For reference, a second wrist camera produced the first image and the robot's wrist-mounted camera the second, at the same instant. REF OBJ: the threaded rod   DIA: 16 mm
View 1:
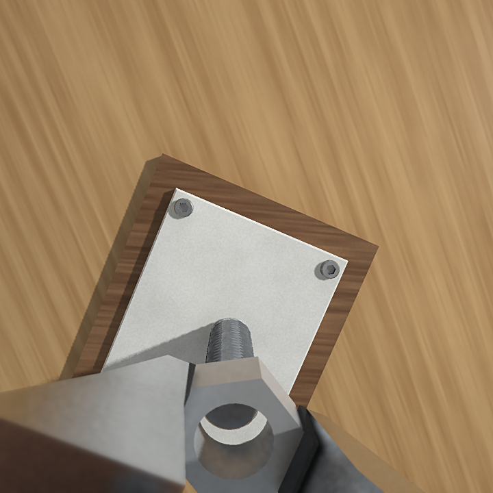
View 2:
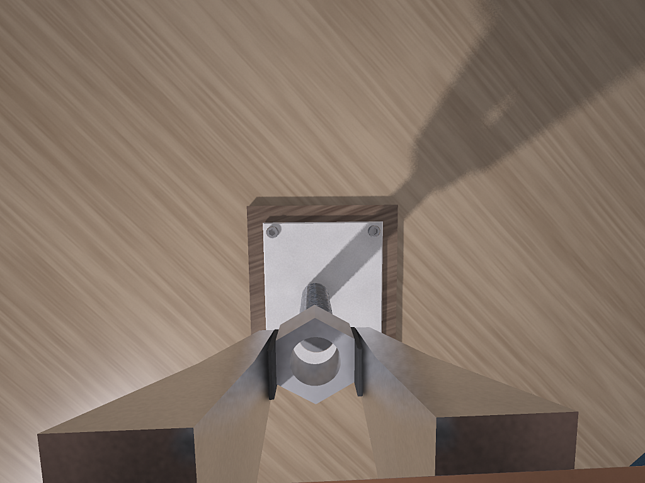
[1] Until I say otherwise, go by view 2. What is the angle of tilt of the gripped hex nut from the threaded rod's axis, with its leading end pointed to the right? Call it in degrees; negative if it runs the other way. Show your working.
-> Leading end at (315, 342)
10 mm back along its center line: (315, 356)
If it were straight, that would be at (315, 356)
The difference has a component of 0.0 px to the right
At about 2.95 px/mm, that's 0.0 / 2.95 = 0.0 mm
Its back end leans asin(0.0 / 10) = 0° that way
Final answer: 0
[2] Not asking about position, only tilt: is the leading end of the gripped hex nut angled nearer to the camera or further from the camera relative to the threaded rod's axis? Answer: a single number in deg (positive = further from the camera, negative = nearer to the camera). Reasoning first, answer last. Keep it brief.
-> If it were straight, the gripped hex nut would be seen about 25° from end-on
It's seen about 25° from end-on
Its back end leans 25 - 25 = 0°
Final answer: 0
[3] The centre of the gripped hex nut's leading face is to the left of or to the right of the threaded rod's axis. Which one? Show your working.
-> Leading end at (315, 342), threaded rod at (316, 334)
Gap along the axis ≈ 5.9 mm
Pushed straight on, it lands at (314, 336)
Its miss has a component of 1.8 px to the left
Scale that way ≈ 2.53 px/mm
Offset = 1.8 / 2.53 = 0.7 mm
Final answer: Left
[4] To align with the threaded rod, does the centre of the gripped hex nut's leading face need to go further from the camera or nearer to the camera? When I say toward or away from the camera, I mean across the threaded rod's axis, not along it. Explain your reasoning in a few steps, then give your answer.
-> View 2: leading end at (315, 342), threaded rod at (316, 334)
View 1: leading end at (233, 411), threaded rod at (230, 401)
Let g be the gap along the axis, d the offset away from view 2's camera, and s the offset to the right in view 2
s ≈ -0.7 mm
In view 2 it looks 2.9 mm out along the axis: 0.4 g + 0.92 d + 0.01 s = 2.9
In view 1 it looks 2.2 mm out along the axis: 0.42 g - 0.84 d - 0.34 s = 2.2
Solving: g = 5.9 mm, d = 0.6 mm
Final answer: Nearer
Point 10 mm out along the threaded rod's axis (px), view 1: (230, 421)
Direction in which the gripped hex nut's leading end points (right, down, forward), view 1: [-0.04, -0.09, 1.00]
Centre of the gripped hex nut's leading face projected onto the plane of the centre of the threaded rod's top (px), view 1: (233, 400)
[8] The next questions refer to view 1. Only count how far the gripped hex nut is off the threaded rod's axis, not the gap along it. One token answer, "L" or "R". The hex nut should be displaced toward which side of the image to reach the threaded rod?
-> L
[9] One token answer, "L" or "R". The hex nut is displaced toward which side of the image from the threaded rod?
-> R
